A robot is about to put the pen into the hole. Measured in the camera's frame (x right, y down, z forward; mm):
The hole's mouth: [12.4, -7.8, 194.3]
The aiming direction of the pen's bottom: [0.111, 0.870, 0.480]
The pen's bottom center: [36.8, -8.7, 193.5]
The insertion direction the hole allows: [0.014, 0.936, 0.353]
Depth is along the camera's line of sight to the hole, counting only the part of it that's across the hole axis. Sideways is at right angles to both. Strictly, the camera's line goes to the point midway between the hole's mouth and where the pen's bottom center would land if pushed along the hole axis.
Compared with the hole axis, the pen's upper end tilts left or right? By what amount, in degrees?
4 deg left

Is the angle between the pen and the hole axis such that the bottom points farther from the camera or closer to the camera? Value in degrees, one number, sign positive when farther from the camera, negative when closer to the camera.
9

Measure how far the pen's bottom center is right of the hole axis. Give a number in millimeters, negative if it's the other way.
24
